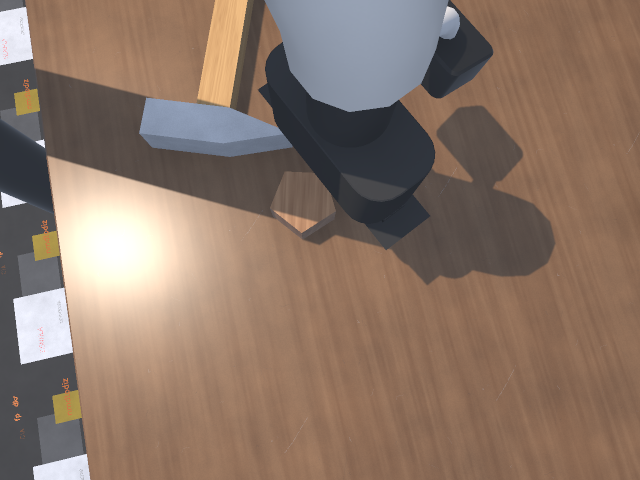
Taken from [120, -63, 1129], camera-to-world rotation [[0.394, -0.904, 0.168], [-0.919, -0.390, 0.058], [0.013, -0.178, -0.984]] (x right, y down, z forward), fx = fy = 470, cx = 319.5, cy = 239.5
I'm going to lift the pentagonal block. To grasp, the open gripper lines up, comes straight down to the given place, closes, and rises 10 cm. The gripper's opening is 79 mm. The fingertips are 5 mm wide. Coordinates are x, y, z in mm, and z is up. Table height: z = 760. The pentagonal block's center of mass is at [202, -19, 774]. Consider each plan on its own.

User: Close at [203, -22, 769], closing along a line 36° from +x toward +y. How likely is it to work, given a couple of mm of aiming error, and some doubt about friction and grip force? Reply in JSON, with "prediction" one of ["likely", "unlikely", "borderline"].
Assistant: {"prediction": "likely"}

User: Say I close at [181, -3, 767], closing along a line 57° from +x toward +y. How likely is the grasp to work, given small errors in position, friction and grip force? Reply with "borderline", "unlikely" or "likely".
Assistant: unlikely

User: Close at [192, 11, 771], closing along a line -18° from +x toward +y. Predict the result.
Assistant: A finger catches its edge, and pushes it aside.

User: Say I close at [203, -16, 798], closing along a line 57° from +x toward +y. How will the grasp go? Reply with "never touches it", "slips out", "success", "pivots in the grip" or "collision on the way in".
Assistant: never touches it

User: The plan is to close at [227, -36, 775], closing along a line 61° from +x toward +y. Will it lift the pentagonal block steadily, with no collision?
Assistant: No
